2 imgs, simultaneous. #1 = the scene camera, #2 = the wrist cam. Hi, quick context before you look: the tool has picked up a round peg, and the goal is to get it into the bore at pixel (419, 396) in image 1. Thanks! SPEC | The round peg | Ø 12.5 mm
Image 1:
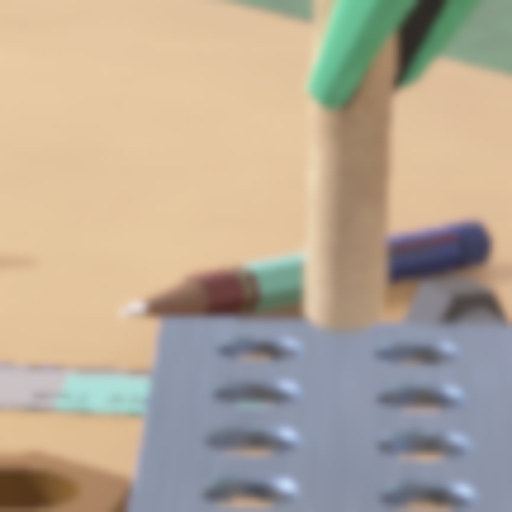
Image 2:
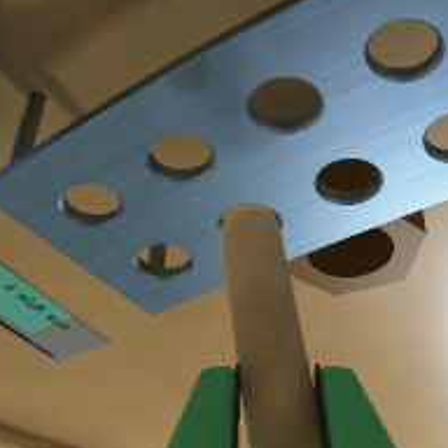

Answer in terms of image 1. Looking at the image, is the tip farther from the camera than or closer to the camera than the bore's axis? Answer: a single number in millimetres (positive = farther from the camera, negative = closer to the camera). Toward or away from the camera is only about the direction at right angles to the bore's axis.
-9.4

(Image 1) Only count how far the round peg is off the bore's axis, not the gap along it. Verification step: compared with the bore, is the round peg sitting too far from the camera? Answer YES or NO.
NO

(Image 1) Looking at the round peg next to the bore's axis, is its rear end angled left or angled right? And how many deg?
1 deg right

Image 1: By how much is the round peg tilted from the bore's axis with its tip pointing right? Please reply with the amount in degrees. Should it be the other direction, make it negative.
-1

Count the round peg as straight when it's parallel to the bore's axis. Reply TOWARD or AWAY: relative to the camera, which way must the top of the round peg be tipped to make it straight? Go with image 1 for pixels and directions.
AWAY

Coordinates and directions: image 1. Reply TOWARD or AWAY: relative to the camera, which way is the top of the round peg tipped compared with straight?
TOWARD

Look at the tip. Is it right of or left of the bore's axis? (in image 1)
left

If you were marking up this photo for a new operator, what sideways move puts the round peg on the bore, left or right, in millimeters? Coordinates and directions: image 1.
Right, 12.5 mm
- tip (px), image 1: x=343, y=323
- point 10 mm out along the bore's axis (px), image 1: x=422, y=336
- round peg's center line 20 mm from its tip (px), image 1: x=348, y=205
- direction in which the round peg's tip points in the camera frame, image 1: [-0.03, 0.87, 0.50]
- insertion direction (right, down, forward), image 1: [-0.02, 0.93, 0.36]
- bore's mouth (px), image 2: x=180, y=159
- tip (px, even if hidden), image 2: x=248, y=225
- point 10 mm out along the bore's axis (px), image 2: x=177, y=192
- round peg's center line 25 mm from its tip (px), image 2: x=264, y=318
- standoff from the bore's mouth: 14.3 mm
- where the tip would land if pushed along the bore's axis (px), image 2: x=249, y=175
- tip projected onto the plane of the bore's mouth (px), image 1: x=341, y=410

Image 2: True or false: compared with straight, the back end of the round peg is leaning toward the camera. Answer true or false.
true

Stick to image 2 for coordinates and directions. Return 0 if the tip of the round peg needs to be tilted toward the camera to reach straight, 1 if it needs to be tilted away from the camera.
0
